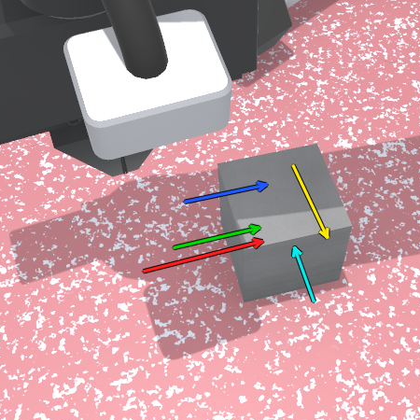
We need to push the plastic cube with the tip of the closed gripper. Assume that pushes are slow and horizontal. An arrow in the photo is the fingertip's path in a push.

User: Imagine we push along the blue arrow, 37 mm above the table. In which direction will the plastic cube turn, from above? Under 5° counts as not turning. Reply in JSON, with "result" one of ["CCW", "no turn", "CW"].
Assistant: {"result": "CW"}
